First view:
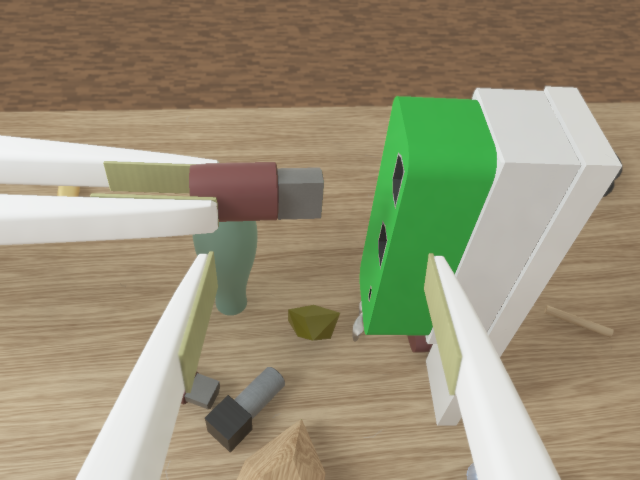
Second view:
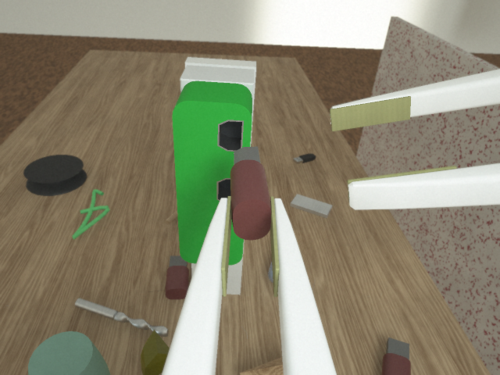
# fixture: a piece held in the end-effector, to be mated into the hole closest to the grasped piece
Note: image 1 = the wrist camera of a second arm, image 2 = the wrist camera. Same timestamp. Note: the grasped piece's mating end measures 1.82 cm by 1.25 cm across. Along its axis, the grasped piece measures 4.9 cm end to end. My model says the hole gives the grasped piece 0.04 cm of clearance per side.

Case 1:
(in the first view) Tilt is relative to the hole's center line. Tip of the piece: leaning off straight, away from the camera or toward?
Away
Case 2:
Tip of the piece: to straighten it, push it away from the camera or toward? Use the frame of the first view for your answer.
Toward
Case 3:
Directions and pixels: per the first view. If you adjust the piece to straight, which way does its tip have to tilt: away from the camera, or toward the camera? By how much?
Toward the camera, 3.1 degrees
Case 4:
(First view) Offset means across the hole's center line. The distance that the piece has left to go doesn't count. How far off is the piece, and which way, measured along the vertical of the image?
5.8 mm toward the bottom
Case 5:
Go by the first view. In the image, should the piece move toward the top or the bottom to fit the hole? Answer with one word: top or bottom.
top
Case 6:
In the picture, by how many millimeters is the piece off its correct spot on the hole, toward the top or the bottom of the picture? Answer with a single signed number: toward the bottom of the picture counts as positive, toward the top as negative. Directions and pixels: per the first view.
+5.8 mm
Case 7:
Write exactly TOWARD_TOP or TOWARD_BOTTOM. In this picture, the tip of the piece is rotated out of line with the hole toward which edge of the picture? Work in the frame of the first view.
TOWARD_TOP
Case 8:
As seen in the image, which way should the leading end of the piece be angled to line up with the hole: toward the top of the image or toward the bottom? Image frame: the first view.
bottom
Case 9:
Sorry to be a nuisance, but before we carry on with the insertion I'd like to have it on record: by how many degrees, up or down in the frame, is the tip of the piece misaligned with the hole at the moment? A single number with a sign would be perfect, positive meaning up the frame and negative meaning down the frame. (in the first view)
+3.0°
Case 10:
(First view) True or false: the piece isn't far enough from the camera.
True
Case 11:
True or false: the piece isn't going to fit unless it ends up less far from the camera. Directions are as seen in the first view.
False
